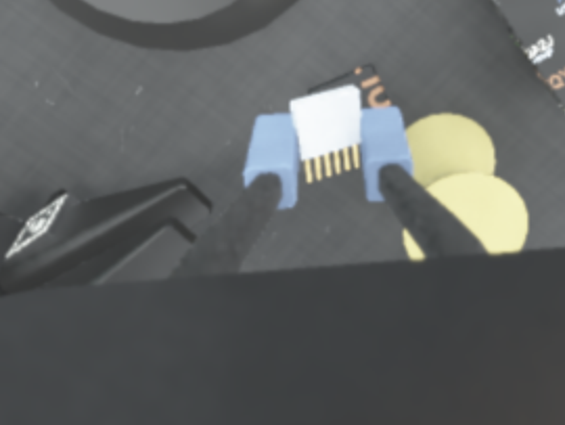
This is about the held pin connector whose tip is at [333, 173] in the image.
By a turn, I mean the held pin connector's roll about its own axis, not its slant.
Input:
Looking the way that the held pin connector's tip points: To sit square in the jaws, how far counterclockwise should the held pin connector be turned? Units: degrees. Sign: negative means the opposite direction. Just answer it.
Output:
-21

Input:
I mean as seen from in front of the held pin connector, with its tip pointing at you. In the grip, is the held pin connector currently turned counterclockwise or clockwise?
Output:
Clockwise

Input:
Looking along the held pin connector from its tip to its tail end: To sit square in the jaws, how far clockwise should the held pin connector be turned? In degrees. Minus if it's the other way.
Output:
-21

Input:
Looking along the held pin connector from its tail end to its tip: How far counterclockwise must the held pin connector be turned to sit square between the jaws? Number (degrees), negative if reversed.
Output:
-21
